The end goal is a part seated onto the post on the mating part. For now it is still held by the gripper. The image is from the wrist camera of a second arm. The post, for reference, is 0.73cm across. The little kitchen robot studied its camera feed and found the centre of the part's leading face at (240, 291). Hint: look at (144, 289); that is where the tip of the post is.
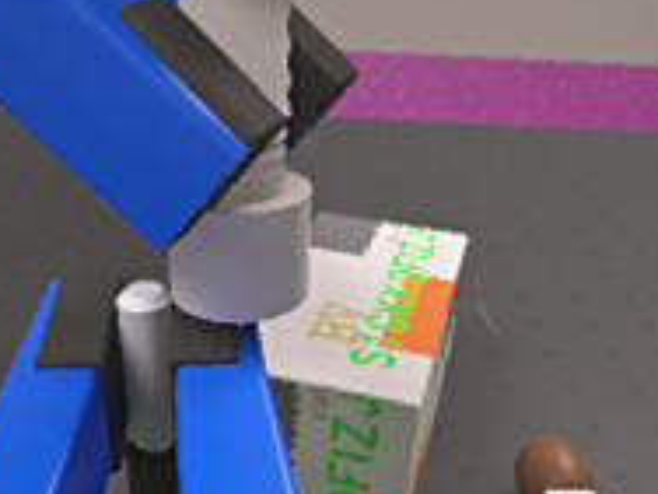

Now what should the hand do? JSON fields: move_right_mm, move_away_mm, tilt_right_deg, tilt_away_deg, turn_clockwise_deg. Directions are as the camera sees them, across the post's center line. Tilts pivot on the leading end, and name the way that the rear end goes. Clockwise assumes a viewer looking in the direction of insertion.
{"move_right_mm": -12.6, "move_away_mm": 3.0, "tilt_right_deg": -1, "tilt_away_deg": -1, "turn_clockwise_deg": 0}
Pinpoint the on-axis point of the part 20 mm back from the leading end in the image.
(237, 144)
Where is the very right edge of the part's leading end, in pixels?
(308, 287)
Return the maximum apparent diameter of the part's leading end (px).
137
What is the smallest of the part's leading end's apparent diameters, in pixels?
61
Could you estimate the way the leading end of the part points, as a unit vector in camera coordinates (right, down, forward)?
[-0.01, 0.91, 0.41]
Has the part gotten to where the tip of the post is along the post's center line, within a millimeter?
Yes
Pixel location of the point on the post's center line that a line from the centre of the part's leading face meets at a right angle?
(144, 286)
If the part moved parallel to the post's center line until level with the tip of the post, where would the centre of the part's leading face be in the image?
(240, 294)
